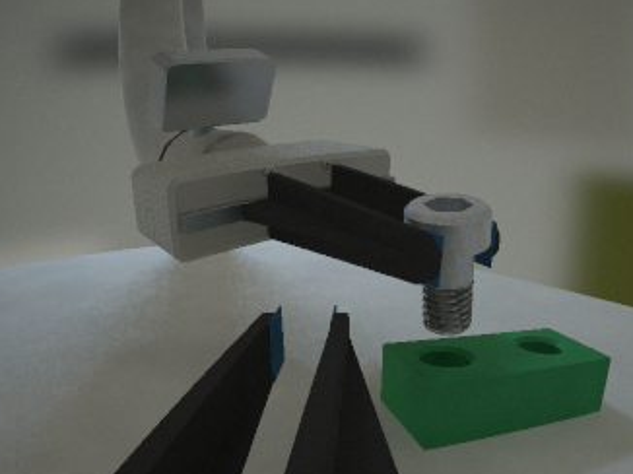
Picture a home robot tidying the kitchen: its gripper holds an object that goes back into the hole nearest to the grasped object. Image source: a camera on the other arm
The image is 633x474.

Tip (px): (446, 322)
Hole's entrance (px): (445, 355)
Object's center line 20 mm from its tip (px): (447, 277)
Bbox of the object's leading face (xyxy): [424, 310, 469, 335]
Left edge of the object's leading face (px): (424, 321)
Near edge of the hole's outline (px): (444, 365)
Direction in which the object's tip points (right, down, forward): [0.07, 0.83, 0.55]
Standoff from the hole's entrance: 12.5 mm
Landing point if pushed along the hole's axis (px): (444, 352)
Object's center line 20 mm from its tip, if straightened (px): (450, 272)
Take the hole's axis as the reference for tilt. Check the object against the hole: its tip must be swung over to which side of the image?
Left
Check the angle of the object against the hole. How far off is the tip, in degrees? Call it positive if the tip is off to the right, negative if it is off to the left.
+2.8°
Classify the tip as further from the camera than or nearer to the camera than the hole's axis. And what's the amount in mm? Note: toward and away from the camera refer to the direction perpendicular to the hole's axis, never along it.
Can't tell exactly from this view: somewhere between 3.0 mm nearer and 7.0 mm further. A closer look or another angle would help.
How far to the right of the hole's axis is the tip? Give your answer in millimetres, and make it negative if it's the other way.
-0.5
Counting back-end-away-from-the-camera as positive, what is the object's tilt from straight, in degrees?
-16.3 degrees
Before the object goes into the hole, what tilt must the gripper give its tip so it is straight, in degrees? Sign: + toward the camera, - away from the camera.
+16.3°
